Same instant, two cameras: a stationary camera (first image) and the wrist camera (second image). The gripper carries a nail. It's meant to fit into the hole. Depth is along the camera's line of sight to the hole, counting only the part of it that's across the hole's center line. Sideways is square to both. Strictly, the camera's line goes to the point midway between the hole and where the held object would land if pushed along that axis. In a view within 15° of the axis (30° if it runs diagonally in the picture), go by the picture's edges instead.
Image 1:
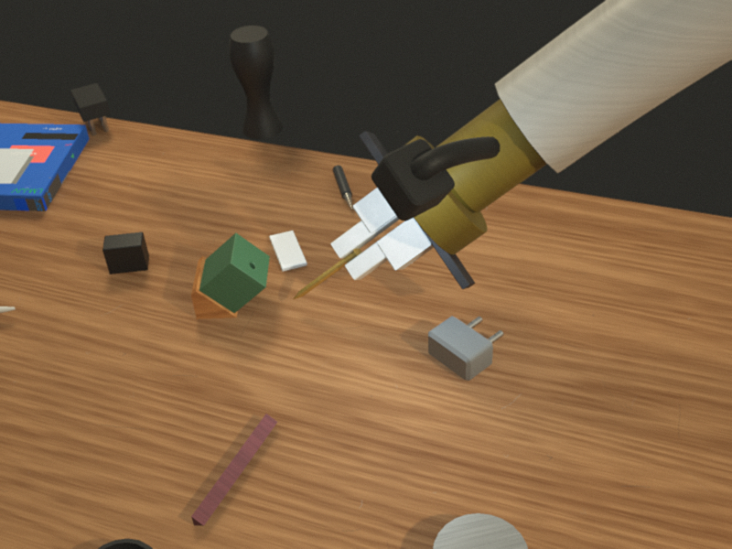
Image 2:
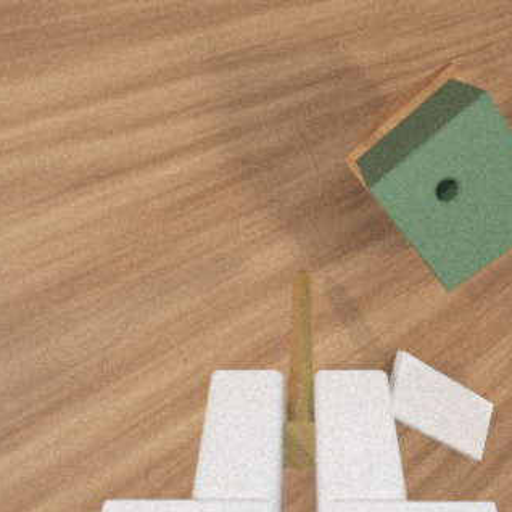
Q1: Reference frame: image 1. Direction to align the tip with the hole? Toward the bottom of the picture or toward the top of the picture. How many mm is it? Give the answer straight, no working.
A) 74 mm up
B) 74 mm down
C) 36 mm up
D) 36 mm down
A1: C
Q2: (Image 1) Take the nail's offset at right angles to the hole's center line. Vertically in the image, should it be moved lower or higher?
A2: Higher
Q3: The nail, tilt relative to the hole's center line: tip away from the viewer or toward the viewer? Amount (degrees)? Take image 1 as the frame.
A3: 8 degrees toward
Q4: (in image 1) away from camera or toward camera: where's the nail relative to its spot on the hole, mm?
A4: away from camera, 10 mm
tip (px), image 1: [293, 299]
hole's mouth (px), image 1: [252, 265]
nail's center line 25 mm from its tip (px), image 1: [319, 279]
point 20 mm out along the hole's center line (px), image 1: [271, 249]
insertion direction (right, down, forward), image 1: [-0.70, 0.54, 0.47]
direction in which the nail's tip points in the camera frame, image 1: [-0.76, 0.55, 0.34]
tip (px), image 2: [302, 268]
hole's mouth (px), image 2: [447, 191]
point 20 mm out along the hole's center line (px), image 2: [468, 215]
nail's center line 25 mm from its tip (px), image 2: [301, 326]
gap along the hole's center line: 2 mm
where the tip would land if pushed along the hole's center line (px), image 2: [302, 266]
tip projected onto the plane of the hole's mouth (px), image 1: [292, 300]
